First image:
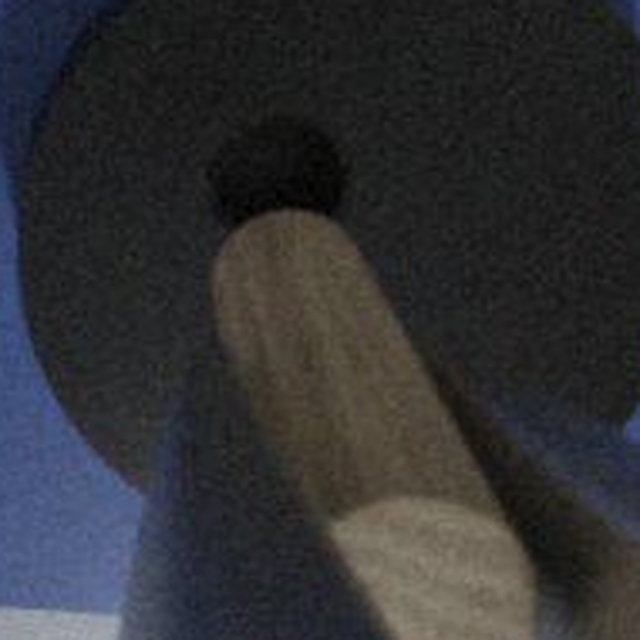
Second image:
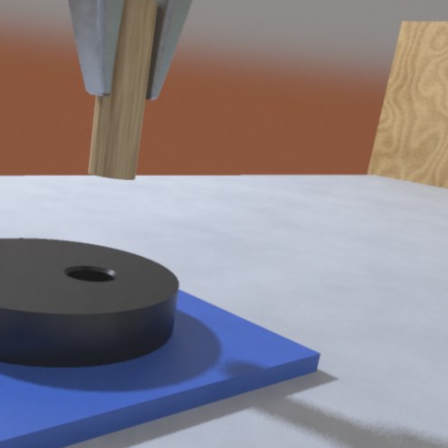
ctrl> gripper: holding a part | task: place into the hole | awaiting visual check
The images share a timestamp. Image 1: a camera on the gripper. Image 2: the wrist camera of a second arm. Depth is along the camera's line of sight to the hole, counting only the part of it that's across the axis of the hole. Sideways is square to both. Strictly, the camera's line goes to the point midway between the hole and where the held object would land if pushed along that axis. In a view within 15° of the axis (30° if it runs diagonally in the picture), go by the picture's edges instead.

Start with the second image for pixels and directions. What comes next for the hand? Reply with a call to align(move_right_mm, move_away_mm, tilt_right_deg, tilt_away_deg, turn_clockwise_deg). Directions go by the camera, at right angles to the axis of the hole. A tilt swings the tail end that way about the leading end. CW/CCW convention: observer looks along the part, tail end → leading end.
align(-4.1, -3.1, -2, -1, 0)
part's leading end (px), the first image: (288, 283)
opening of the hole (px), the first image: (282, 185)
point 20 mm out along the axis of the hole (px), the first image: (313, 241)
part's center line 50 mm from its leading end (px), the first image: (402, 588)
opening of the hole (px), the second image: (91, 273)
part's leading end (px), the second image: (111, 175)
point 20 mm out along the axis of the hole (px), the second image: (95, 215)
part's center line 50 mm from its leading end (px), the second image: (131, 8)
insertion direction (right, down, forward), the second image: [-0.11, 0.93, 0.35]
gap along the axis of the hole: 32.9 mm
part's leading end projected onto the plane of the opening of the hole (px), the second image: (103, 272)
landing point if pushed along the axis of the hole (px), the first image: (242, 183)
